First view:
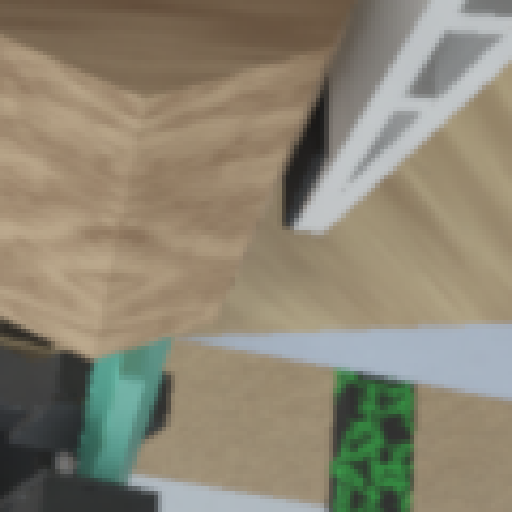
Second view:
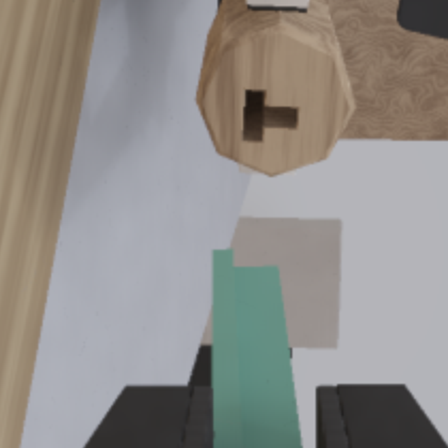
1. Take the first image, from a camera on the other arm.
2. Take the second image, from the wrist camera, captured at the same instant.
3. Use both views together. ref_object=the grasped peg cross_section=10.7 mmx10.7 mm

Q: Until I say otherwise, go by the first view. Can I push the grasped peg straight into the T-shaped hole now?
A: Not yet. Swing the grasped peg's tail end 3 degrees away from the camera, pivoting on its tip. Twist it 4 degrees clockwise, as seen from its tail end. Move the grasped peg 5.4 mm left and 5.4 mm towards the camera. Then slide it straight in.
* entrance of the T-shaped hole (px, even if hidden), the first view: (126, 205)
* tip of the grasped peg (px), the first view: (135, 345)
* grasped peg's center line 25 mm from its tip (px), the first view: (122, 402)
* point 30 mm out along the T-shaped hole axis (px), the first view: (106, 304)
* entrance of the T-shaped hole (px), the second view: (270, 117)
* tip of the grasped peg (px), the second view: (245, 274)
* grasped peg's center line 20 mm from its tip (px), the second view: (250, 344)
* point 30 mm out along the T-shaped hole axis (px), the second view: (272, 173)
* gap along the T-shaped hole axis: 57.1 mm
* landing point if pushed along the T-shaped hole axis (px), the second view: (249, 143)
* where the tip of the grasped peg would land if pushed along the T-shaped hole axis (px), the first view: (184, 174)
